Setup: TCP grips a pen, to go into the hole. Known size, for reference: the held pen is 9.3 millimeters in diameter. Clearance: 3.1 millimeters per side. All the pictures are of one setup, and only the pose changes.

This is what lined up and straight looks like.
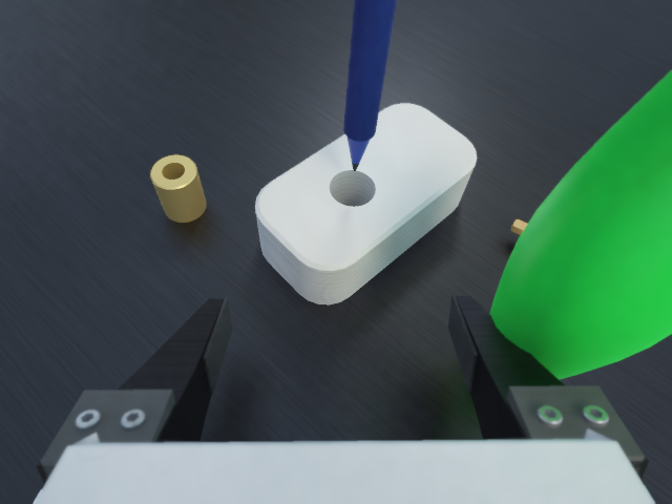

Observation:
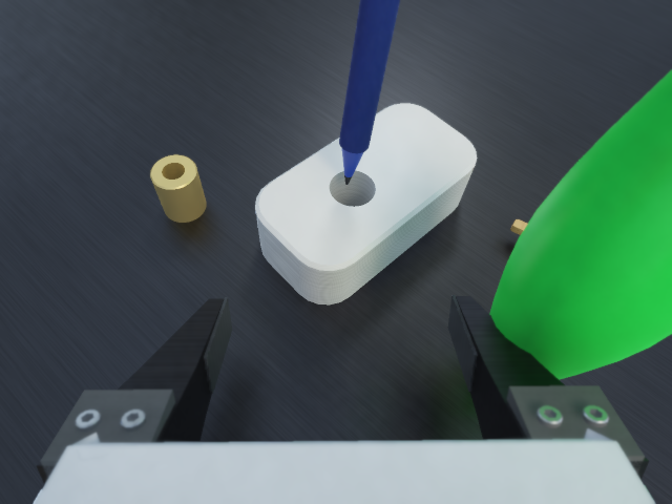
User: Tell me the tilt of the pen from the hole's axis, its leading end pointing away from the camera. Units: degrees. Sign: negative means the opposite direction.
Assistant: -6

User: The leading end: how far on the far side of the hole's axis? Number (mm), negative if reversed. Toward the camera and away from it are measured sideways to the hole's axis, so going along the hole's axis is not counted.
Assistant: +1.2

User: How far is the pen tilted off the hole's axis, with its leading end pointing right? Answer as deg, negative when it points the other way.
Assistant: -3
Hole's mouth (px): (352, 187)
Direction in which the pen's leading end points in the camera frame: [-0.11, 0.61, 0.78]
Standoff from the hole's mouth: 0.2 mm

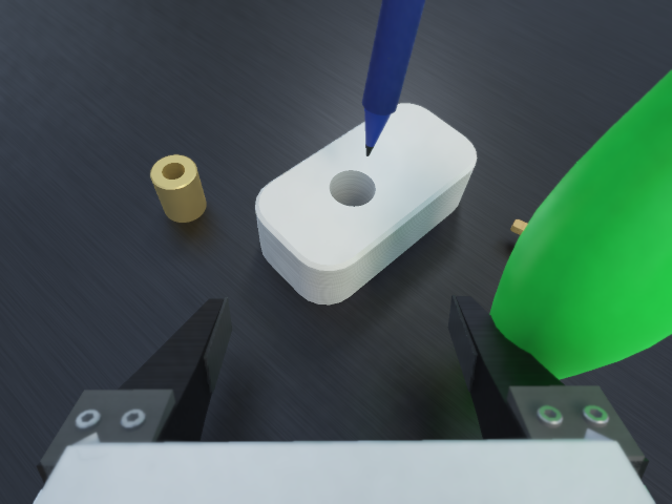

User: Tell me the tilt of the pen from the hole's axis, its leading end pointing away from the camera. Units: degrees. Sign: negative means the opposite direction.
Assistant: -7

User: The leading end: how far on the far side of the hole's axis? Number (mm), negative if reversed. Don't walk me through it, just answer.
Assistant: -5.0

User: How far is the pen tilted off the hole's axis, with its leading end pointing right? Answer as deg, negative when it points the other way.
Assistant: -4
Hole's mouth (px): (352, 187)
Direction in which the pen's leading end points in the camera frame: [-0.13, 0.62, 0.77]
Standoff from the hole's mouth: 21.3 mm

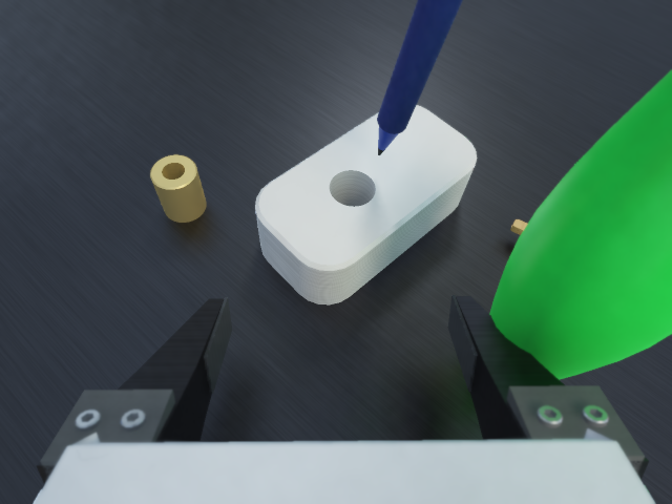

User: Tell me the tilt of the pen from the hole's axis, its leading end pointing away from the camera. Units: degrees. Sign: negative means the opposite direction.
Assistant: +7

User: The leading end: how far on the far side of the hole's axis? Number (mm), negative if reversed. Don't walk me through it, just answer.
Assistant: +10.4

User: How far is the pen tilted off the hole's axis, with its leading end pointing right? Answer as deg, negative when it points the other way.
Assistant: -7
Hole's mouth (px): (352, 187)
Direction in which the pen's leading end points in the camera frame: [-0.15, 0.40, 0.91]
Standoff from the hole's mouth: 6.5 mm

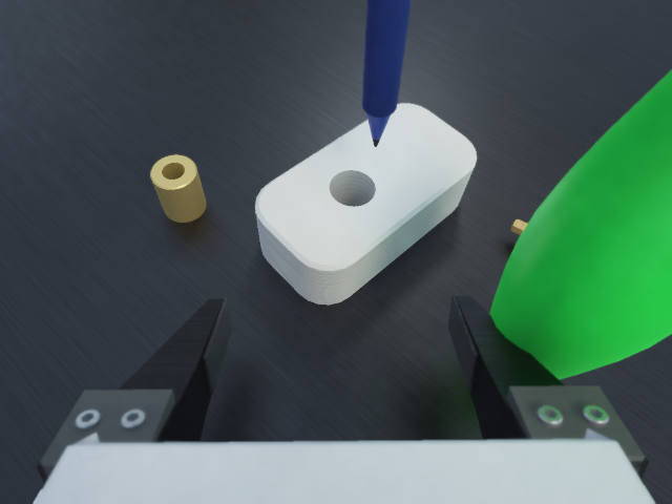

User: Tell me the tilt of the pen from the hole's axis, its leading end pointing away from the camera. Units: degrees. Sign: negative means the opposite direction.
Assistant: +6

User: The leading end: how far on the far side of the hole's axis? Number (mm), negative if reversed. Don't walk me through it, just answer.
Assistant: -0.1

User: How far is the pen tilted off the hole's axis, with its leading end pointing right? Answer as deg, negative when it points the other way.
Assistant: +3
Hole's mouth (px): (352, 187)
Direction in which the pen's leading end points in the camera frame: [0.01, 0.45, 0.90]
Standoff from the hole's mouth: 20.7 mm

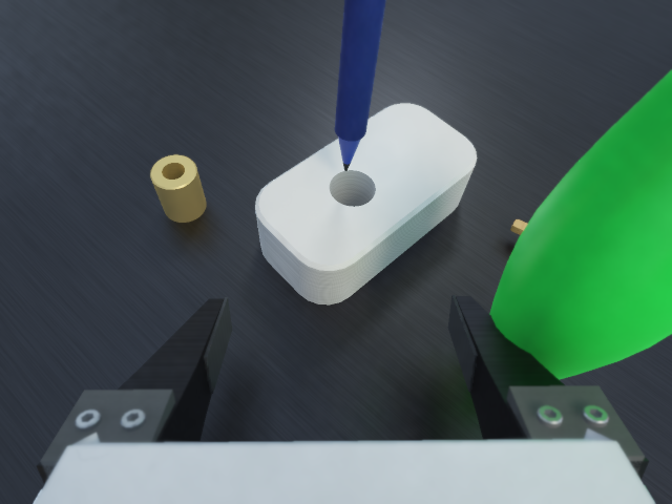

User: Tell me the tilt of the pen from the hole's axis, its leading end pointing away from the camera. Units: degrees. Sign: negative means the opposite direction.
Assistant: -1

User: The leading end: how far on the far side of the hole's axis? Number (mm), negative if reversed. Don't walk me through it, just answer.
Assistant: +1.3

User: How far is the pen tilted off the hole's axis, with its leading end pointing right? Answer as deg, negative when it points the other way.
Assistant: -1
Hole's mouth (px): (352, 187)
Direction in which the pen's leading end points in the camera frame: [-0.06, 0.54, 0.84]
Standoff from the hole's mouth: 6.8 mm

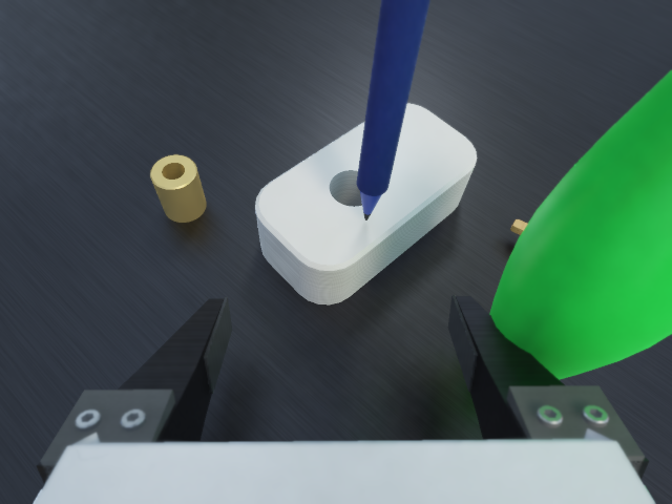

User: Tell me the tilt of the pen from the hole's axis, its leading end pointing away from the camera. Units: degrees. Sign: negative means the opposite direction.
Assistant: -1

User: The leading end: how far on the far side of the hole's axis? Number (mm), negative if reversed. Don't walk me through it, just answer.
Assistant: -12.6

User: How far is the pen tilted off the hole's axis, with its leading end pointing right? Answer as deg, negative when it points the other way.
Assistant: 0
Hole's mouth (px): (352, 187)
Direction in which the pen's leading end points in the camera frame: [-0.06, 0.54, 0.84]
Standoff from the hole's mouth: 0.9 mm

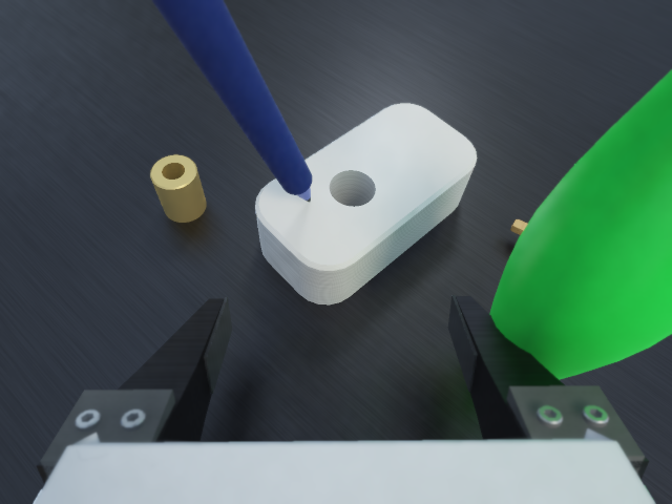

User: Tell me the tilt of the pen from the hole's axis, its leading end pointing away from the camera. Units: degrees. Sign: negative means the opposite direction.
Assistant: +18

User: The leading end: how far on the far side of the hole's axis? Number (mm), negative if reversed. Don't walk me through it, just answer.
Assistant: -6.8

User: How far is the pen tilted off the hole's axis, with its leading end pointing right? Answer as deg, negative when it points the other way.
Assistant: +11
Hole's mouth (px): (352, 187)
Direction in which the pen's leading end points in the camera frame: [0.16, 0.25, 0.96]
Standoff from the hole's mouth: 0.3 mm
